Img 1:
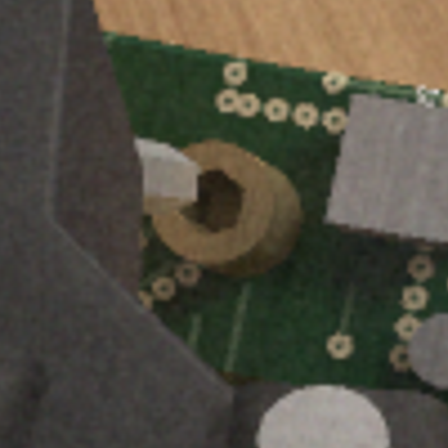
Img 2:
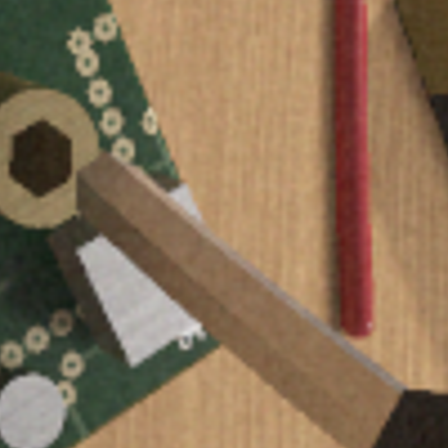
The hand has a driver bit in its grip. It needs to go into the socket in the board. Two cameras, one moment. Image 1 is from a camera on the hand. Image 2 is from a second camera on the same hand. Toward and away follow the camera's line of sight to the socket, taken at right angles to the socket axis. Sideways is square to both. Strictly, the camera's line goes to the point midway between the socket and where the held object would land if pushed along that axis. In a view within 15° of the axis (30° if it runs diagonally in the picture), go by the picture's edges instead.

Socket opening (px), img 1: (211, 201)
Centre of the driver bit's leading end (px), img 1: (167, 180)
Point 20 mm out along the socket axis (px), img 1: (112, 148)
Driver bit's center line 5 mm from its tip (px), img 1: (151, 177)
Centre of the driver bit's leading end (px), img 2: (103, 185)
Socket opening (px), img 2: (41, 158)
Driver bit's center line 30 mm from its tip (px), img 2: (346, 394)
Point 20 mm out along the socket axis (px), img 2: (188, 218)
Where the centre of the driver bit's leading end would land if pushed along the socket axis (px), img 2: (39, 159)
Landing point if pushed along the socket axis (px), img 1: (210, 203)

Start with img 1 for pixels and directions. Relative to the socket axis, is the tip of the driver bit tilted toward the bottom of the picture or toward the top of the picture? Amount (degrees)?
Up, 4.5°

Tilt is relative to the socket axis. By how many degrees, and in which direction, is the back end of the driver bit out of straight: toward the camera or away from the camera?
11.1°, toward the camera

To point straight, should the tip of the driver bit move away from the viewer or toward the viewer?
toward

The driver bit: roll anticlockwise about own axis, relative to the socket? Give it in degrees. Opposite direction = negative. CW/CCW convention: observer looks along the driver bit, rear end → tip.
8.4

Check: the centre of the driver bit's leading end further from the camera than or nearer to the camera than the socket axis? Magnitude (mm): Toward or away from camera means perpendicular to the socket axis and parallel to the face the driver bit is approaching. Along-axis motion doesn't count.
0.0 mm
